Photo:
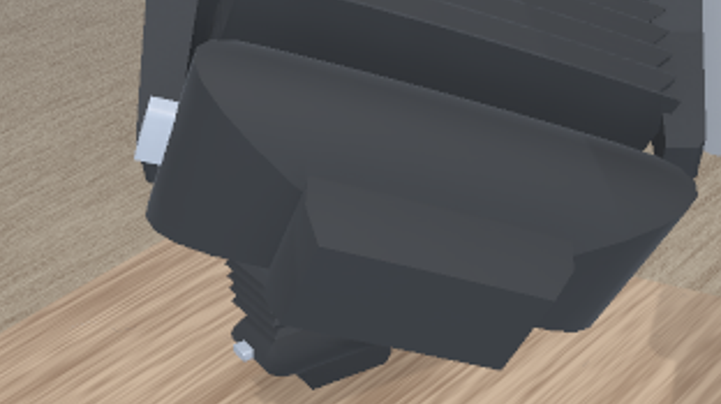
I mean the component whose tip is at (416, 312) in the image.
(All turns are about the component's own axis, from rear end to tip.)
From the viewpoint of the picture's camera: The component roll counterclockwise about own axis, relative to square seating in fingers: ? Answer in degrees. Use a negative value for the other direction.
-21

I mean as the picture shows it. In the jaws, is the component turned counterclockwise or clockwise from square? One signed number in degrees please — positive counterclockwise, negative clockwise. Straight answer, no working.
-21

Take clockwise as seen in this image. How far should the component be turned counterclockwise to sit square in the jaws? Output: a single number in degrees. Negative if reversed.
21

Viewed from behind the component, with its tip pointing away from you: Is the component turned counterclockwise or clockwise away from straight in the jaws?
Counterclockwise
